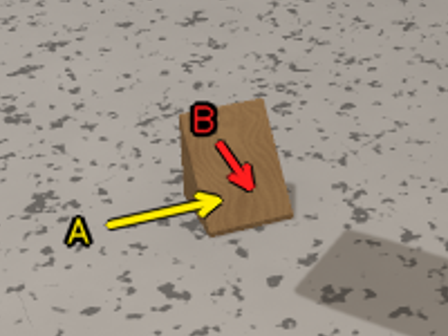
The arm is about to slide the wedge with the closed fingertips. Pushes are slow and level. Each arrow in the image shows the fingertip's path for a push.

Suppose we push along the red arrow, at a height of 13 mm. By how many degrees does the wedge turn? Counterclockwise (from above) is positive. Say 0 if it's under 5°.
-52
